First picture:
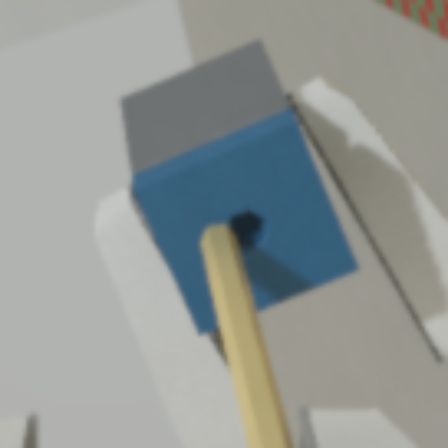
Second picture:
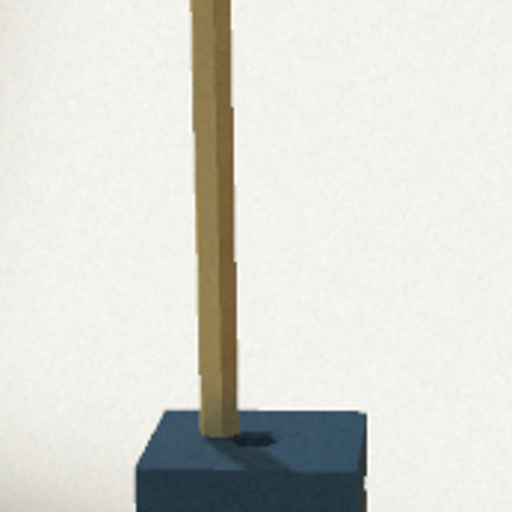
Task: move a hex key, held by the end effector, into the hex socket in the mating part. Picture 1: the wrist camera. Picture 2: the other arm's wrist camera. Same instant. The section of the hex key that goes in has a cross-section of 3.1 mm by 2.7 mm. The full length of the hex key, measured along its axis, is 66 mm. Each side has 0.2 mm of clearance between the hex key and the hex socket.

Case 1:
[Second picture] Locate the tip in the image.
(219, 434)

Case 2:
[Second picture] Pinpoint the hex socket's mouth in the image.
(255, 438)

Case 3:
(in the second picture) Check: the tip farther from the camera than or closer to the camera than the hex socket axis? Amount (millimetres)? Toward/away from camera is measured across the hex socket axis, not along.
0.7 mm farther

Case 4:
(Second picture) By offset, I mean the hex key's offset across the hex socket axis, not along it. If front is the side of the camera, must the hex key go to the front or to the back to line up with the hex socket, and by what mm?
To the front, 0.7 mm.

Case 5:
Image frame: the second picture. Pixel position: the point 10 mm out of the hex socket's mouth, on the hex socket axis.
(253, 305)

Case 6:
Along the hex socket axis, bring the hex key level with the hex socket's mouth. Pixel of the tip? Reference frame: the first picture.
(217, 238)

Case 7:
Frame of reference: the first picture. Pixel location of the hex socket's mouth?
(247, 230)

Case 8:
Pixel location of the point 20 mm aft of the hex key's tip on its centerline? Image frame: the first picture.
(238, 318)

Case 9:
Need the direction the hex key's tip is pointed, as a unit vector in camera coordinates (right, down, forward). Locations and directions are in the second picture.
[0.02, 0.97, 0.25]

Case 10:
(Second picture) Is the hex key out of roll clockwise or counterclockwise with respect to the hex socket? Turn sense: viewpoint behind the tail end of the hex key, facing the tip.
clockwise

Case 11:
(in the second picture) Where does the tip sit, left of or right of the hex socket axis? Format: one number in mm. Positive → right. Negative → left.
-2.6

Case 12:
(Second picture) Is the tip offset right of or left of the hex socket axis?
left

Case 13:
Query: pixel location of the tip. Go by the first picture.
(217, 239)

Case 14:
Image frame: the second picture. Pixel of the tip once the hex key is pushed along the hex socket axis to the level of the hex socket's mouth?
(219, 436)

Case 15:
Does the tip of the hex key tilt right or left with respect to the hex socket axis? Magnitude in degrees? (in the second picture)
0°
